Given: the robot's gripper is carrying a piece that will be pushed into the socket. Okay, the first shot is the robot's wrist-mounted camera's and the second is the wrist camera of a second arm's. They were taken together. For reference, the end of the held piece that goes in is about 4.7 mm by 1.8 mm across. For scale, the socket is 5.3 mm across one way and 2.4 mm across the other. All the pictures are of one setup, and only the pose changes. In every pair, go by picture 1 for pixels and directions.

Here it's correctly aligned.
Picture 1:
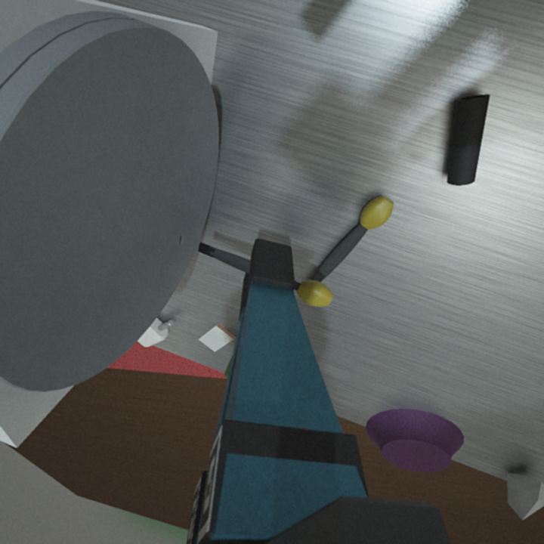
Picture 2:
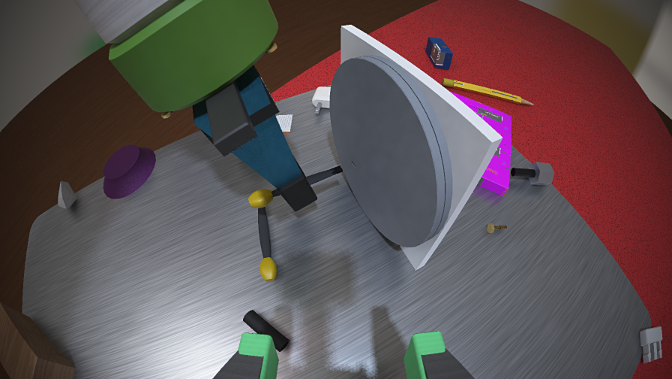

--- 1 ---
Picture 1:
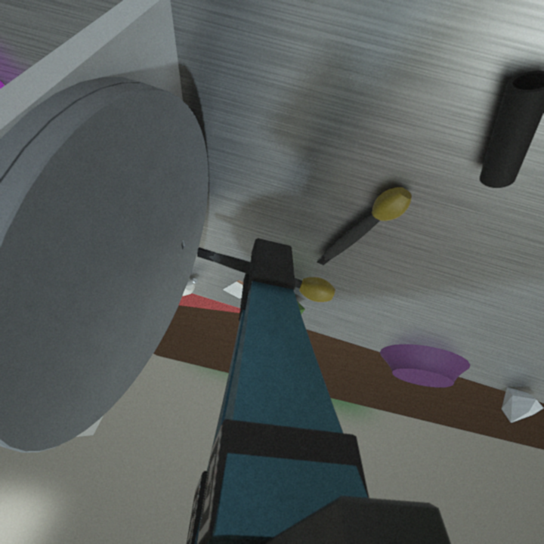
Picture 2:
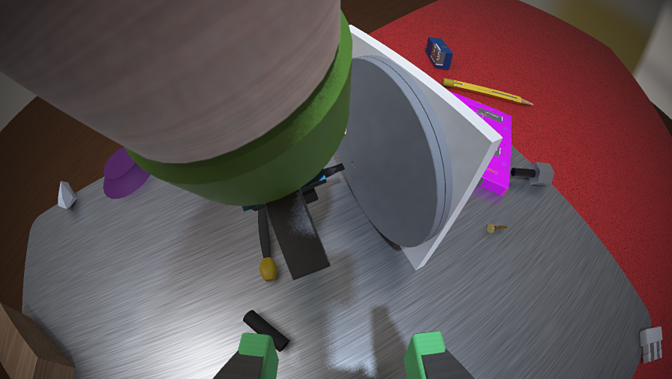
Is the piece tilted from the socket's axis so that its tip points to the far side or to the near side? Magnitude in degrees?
0 degrees

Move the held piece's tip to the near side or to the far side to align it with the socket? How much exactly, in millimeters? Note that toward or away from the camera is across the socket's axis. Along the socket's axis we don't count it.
near side, 1 mm

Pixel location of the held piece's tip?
[198, 251]

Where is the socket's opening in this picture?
[182, 245]

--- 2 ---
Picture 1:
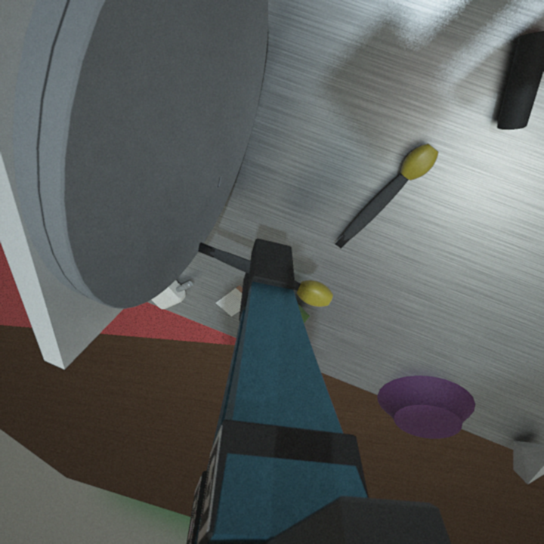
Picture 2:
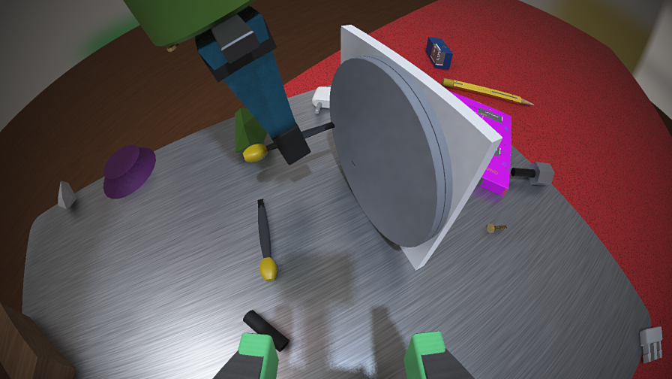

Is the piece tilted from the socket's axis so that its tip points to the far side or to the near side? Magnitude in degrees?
far side, 2 degrees

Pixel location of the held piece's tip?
[199, 246]

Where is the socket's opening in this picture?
[219, 181]

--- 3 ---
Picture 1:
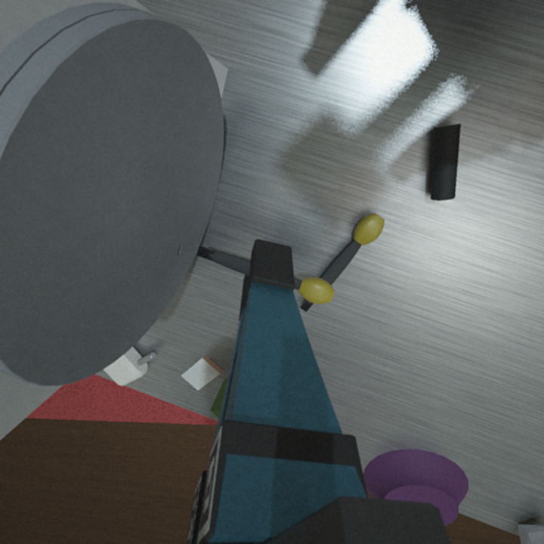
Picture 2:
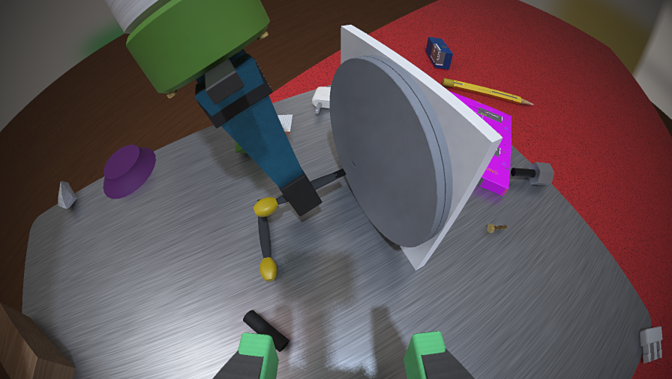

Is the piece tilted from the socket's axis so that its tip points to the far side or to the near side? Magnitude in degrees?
near side, 2 degrees

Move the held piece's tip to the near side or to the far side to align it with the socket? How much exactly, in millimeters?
0 mm

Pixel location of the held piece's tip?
[198, 250]

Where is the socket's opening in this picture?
[179, 249]
